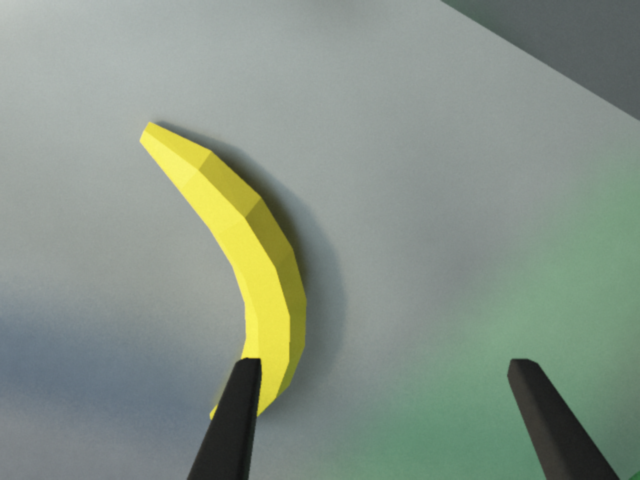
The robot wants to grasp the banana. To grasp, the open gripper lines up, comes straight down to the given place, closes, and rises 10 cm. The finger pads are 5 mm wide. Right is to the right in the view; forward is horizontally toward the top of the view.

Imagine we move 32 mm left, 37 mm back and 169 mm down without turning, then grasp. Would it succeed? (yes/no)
no

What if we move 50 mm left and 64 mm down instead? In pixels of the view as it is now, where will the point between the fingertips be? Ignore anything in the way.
(171, 196)

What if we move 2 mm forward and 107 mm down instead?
(354, 136)
